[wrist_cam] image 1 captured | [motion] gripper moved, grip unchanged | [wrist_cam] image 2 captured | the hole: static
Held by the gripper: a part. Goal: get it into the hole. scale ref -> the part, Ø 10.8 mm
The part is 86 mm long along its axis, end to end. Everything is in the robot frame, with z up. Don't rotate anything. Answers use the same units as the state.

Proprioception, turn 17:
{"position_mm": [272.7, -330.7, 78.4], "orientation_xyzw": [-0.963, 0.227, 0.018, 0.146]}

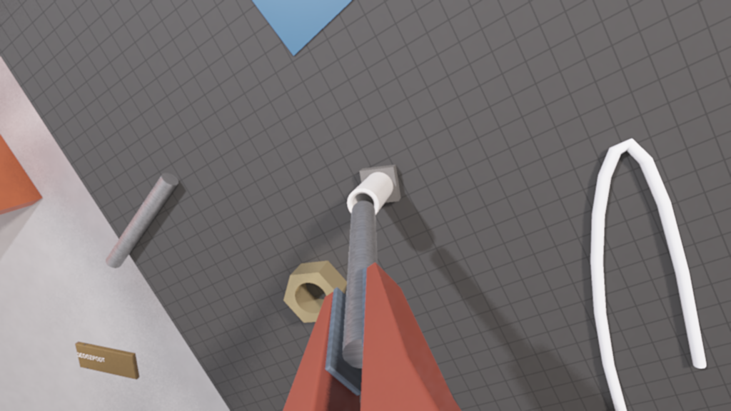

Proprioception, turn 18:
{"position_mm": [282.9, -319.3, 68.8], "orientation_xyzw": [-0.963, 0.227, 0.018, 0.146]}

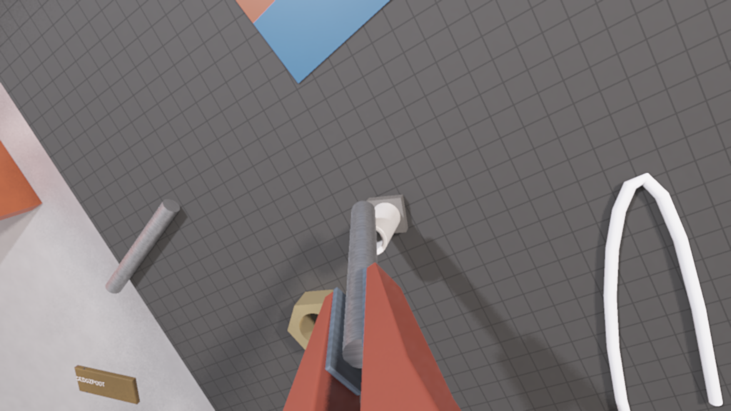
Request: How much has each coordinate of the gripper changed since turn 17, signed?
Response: [10.2, 11.4, -9.6]
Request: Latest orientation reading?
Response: [-0.963, 0.227, 0.018, 0.146]
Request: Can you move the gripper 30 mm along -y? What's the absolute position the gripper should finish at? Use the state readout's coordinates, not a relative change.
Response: [282.9, -349.3, 68.8]
